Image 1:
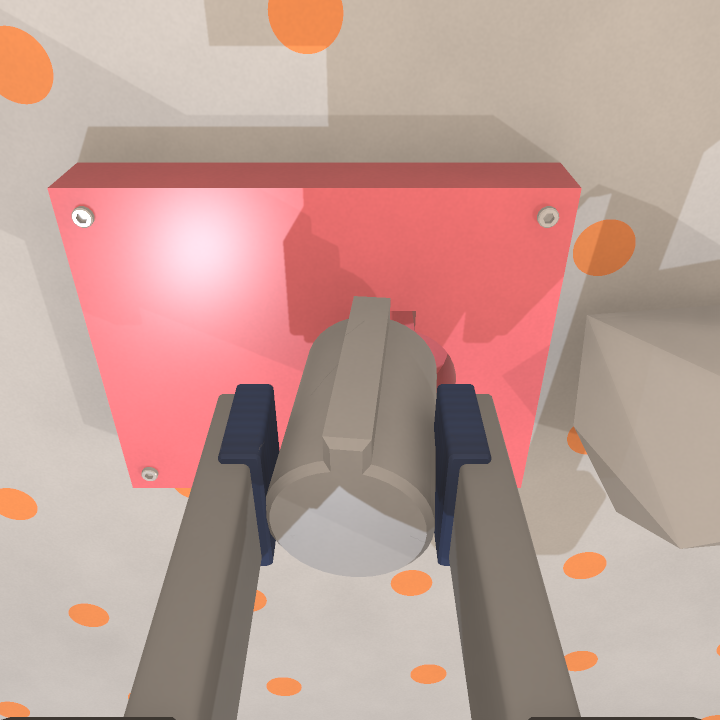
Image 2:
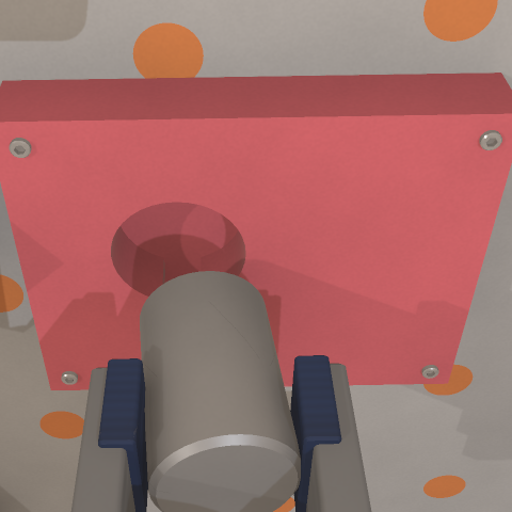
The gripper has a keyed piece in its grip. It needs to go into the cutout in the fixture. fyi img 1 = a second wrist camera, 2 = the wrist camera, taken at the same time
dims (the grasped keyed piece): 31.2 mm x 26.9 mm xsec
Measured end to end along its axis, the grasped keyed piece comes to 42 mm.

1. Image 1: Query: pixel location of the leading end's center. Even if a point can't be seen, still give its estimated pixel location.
(371, 368)
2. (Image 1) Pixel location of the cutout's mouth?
(392, 382)
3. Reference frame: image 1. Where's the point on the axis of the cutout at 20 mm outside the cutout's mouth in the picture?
(396, 441)
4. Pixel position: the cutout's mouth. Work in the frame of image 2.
(178, 255)
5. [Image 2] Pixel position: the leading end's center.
(202, 314)
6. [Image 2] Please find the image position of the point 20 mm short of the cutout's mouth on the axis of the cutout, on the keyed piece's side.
(175, 324)
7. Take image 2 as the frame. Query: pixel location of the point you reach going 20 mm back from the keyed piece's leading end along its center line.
(213, 387)
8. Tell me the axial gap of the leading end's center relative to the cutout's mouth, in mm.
8.2
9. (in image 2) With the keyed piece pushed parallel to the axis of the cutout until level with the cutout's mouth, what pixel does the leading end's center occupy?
(202, 287)
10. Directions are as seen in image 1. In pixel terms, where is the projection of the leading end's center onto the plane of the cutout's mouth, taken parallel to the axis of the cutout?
(371, 346)
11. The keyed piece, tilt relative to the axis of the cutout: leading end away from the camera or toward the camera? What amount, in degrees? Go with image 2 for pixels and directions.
1.4 degrees away
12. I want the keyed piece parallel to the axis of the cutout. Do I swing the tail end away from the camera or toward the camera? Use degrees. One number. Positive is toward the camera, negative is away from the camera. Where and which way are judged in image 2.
-1.4
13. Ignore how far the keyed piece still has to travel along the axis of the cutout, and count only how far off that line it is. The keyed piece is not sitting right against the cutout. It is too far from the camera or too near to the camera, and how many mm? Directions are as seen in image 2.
Too far from the camera, by 9.5 mm.
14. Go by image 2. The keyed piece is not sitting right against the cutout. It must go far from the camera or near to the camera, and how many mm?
Near to the camera, by 9.5 mm.
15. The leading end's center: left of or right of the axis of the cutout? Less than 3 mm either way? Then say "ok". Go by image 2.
right
